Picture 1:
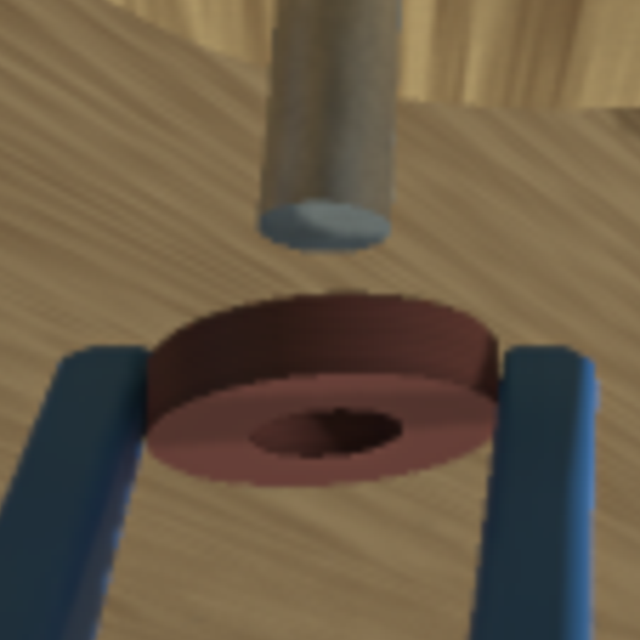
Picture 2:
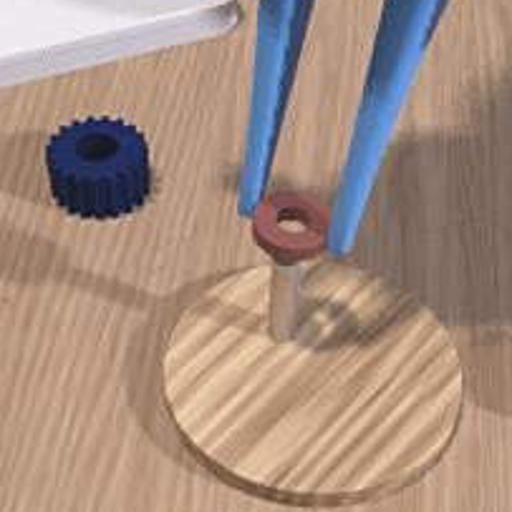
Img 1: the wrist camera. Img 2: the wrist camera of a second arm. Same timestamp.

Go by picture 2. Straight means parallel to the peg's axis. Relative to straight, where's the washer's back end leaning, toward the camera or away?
It's leaning toward the camera.
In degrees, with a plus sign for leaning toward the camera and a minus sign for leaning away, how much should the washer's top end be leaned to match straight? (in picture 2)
-2°
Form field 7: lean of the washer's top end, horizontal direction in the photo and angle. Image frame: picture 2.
Right, 4°
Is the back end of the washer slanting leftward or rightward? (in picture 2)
It slants rightward.
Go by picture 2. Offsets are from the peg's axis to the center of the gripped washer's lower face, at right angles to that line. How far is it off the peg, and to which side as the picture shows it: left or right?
0.6 mm to the right
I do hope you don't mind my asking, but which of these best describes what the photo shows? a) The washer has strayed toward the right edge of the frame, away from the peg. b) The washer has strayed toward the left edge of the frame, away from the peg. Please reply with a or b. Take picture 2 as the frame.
a
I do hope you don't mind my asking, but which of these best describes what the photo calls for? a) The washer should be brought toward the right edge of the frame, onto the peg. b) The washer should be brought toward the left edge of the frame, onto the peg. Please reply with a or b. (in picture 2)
b
